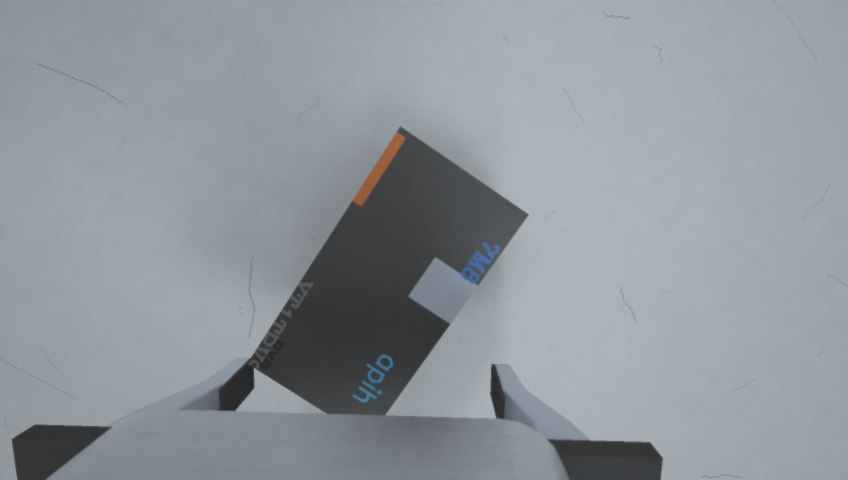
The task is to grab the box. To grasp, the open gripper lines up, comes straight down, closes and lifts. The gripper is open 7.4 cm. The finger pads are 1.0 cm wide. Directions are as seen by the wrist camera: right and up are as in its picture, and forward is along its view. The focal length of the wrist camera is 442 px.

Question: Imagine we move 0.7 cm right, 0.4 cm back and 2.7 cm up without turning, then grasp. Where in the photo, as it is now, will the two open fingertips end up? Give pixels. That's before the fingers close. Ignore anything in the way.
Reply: [271, 288] and [514, 293]

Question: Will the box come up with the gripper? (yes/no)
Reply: yes

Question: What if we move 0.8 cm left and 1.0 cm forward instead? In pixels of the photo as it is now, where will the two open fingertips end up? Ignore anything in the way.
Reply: [241, 364] and [462, 369]

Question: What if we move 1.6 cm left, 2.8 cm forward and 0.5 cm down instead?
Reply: [241, 364] and [436, 369]

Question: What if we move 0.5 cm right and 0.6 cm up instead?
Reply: [269, 354] and [506, 360]

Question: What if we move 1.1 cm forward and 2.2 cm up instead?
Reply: [265, 298] and [485, 303]

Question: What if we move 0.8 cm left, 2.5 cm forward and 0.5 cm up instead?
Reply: [257, 338] and [457, 343]

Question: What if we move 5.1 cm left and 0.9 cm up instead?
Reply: [91, 345] and [325, 351]
